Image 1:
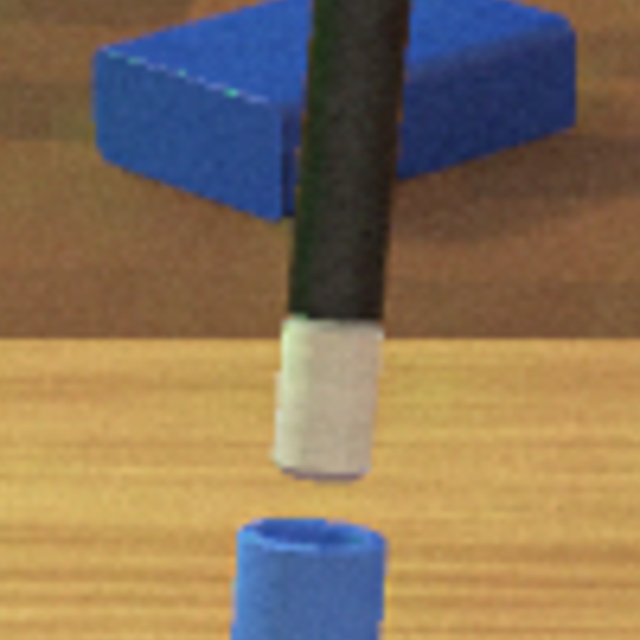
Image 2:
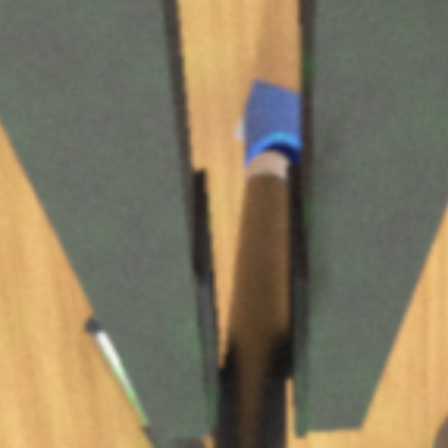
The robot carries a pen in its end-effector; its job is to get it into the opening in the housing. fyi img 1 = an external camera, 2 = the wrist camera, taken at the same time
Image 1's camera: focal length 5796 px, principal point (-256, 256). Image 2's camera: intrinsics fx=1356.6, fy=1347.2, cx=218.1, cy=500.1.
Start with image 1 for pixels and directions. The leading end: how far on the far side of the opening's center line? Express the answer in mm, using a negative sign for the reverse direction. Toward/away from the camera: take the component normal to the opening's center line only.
2
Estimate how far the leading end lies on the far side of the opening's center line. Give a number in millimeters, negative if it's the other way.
2
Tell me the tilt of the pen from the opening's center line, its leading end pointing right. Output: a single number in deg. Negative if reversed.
-1
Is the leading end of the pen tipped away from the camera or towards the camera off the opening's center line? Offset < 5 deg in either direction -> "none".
none
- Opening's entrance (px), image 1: (313, 532)
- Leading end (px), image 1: (320, 476)
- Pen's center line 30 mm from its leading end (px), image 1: (352, 106)
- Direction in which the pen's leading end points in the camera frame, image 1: [-0.07, 0.99, 0.12]
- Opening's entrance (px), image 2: (279, 166)
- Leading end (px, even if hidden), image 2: (268, 173)
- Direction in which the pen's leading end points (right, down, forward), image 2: [0.05, -0.49, 0.87]
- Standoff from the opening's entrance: 4 mm
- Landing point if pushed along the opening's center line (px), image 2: (267, 166)
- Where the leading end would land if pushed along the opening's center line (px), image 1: (316, 528)
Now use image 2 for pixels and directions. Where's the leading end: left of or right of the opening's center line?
Left
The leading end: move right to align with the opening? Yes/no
Yes
